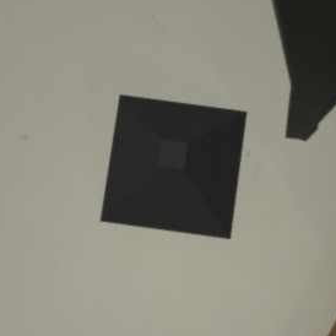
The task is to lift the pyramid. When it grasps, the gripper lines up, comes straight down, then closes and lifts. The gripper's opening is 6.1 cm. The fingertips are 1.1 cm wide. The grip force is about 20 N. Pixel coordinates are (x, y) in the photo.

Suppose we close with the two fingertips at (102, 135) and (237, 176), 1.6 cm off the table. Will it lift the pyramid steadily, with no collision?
No
